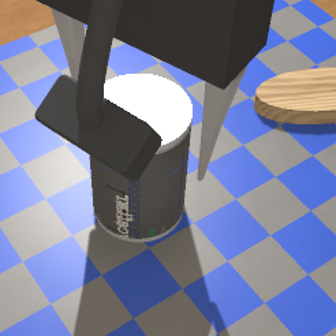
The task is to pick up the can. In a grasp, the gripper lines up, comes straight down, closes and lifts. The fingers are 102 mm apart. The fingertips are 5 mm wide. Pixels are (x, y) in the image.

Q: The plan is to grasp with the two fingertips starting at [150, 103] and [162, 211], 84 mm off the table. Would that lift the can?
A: No.
